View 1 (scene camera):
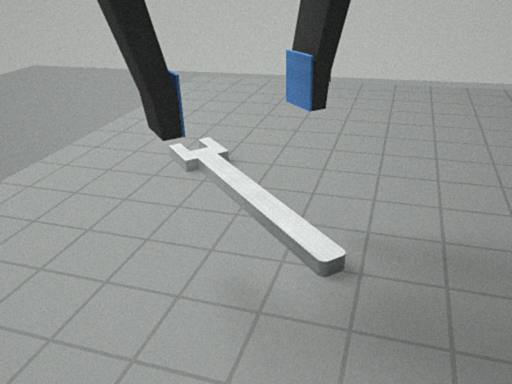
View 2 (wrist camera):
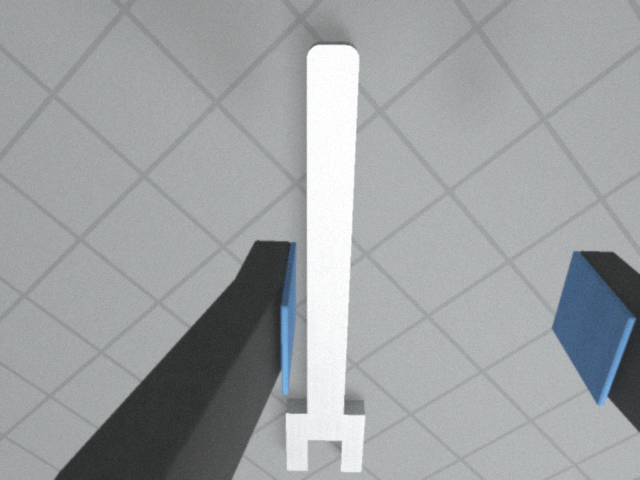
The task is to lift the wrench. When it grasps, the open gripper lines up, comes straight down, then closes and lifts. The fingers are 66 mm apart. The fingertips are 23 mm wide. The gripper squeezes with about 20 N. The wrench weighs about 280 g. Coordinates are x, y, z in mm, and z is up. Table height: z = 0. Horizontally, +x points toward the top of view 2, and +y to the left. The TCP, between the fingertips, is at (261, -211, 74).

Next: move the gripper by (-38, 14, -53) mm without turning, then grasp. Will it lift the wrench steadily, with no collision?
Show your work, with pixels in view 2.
Open fingertips: (271, 293) and (448, 299)
Their height above the table: 21 mm
Way in: clear.
Between the pads: nothing. They close 12 mm short of it.
Answer: No.

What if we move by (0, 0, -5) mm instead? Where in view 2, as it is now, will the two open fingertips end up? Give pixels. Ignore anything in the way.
(297, 272) and (554, 280)

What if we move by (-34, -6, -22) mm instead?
(322, 336) and (531, 343)

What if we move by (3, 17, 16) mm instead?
(214, 308) and (513, 318)
